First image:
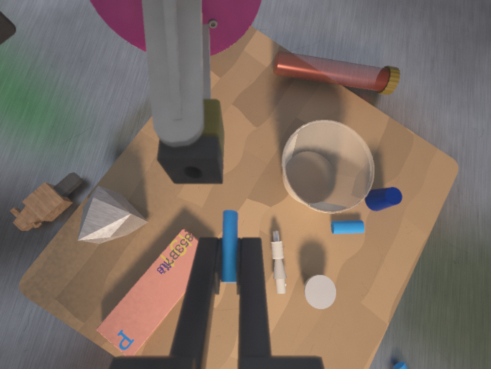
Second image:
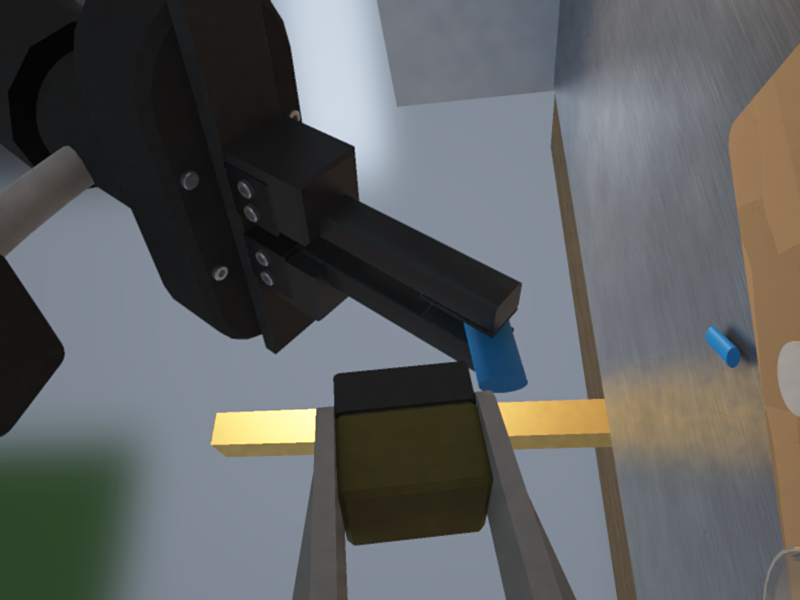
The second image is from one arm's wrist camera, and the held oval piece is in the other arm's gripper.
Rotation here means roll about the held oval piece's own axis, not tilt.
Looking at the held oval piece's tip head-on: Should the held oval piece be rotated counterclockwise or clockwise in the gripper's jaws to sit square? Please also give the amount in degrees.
counterclockwise, 6.1°
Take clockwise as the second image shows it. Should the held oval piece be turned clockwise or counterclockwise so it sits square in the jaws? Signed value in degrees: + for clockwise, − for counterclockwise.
-6.1
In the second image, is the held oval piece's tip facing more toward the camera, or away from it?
toward
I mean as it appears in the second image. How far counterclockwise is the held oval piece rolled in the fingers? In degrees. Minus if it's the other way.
-6.1
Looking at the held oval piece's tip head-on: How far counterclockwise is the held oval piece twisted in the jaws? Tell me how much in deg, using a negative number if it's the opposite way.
-6.1
